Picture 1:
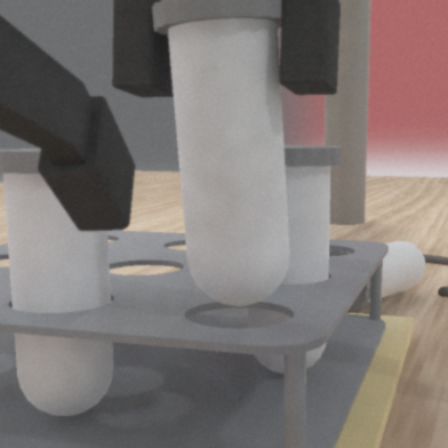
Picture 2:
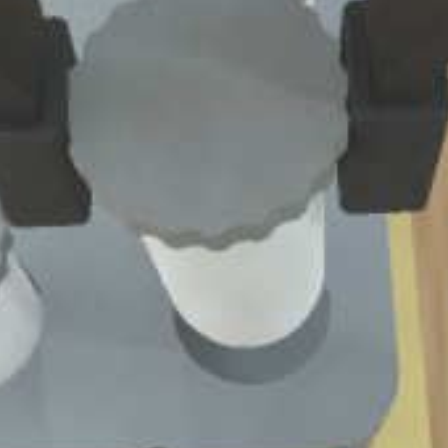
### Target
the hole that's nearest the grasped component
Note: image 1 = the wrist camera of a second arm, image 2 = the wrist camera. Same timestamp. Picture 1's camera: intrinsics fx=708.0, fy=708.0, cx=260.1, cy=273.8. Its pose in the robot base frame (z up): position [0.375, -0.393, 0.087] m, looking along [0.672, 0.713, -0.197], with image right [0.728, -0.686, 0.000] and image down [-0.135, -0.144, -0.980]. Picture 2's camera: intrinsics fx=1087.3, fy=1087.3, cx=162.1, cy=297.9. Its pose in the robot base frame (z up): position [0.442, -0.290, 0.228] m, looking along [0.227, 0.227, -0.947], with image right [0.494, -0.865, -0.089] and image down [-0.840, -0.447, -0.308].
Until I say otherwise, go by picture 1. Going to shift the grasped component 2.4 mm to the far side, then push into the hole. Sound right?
No. That move goes the wrong way. Swing the grasped component's tail end 4° right, pivoting on its bottom. Shift the grasped component 2.4 mm to the near side. Then slide it straight in.
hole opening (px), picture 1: x=239, y=313
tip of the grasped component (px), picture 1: x=241, y=303
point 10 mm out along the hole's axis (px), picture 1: x=239, y=275
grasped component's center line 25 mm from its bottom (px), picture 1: x=235, y=208
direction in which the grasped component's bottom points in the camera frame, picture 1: [0.06, 0.98, 0.20]
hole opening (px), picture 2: x=251, y=307
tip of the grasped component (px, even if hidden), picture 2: x=250, y=290
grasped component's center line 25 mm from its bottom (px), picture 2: x=238, y=244
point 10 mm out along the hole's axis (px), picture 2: x=250, y=290
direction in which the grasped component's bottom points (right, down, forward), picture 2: [0.15, 0.29, 0.95]
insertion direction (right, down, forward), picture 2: [0.09, 0.31, 0.95]
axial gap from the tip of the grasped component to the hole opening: 2.0 mm
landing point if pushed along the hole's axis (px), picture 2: x=250, y=294
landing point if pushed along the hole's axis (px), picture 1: x=241, y=311
